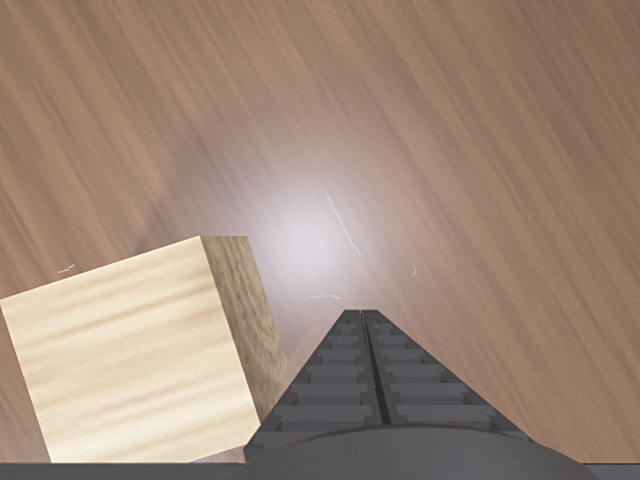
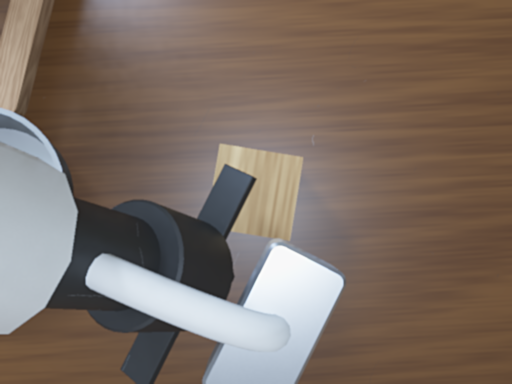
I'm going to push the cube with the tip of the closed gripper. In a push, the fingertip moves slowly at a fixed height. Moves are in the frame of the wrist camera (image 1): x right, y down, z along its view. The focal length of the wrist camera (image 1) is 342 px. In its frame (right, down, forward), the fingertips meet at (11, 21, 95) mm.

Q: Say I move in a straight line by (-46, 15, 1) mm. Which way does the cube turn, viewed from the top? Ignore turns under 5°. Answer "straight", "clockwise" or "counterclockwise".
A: clockwise
